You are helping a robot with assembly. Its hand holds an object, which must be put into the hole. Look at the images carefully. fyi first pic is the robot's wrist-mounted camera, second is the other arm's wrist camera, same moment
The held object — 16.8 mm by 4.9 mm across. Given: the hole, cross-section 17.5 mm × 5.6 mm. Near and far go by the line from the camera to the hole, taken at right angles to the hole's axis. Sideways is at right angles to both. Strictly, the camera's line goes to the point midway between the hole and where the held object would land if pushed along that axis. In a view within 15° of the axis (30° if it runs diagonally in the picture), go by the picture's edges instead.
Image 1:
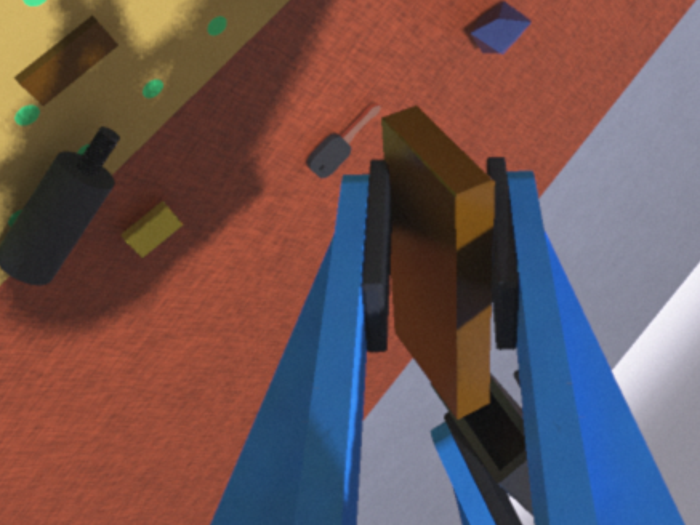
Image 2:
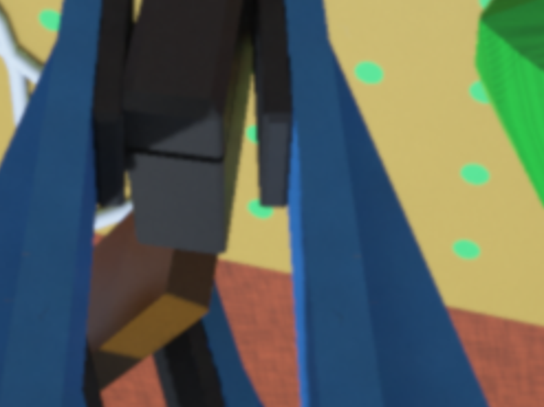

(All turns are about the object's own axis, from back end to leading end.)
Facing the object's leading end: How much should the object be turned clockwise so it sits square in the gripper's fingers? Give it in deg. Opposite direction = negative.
-30.1
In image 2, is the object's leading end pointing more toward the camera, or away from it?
toward
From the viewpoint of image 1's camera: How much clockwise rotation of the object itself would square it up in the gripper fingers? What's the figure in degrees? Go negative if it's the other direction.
30.1
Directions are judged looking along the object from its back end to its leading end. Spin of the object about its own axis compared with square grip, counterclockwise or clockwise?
counterclockwise
